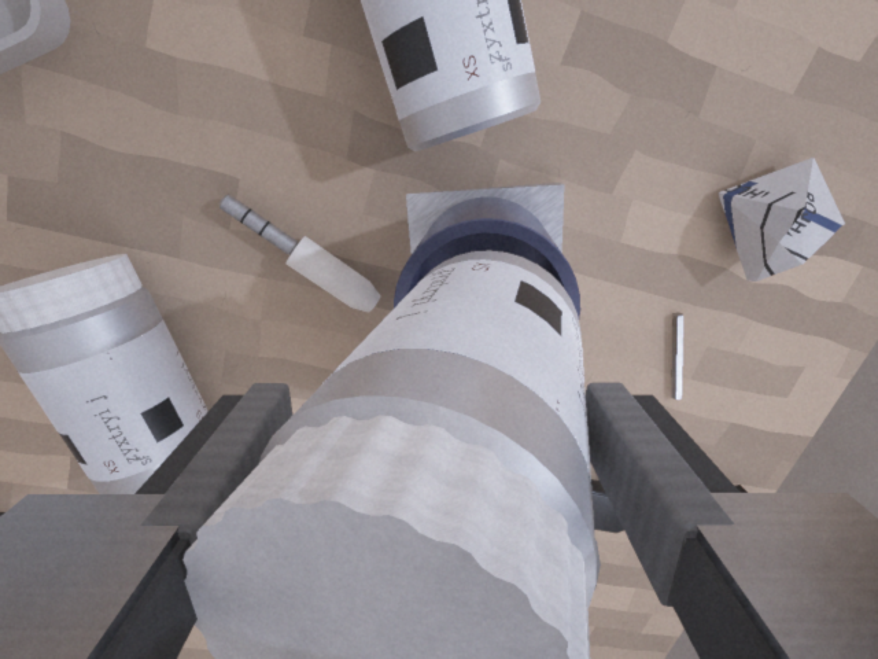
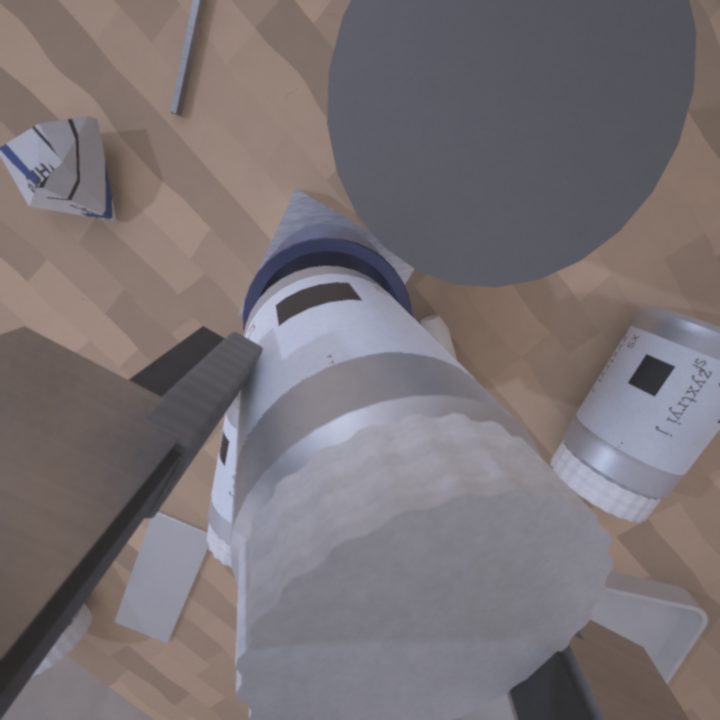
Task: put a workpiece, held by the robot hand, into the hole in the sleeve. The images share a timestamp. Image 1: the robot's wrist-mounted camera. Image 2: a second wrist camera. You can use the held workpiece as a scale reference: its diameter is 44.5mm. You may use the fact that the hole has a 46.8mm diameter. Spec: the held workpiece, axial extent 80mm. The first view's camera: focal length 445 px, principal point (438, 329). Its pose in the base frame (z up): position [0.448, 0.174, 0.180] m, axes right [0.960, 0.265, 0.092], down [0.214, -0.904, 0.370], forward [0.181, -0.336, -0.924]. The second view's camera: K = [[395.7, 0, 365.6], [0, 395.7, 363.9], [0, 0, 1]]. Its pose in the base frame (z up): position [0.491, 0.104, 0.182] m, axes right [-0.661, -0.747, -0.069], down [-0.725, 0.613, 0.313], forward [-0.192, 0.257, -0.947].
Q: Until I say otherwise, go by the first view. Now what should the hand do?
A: Tilt the workpiece's rear end 9.1° to the right, pivoting on its leading end. Shift the workpiece 0.13 cm to the left. Then slide it straight in.
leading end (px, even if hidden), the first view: (490, 333)
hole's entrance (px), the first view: (485, 313)
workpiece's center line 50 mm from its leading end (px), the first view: (442, 462)
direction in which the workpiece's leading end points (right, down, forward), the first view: [0.25, -0.40, 0.88]
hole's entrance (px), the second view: (329, 326)
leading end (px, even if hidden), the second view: (325, 343)
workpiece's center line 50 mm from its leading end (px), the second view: (370, 457)
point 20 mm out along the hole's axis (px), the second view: (330, 348)
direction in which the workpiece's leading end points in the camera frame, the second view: [-0.24, -0.44, 0.86]
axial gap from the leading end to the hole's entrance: 1.65 cm
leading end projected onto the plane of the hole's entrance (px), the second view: (325, 325)
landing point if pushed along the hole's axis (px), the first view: (489, 311)
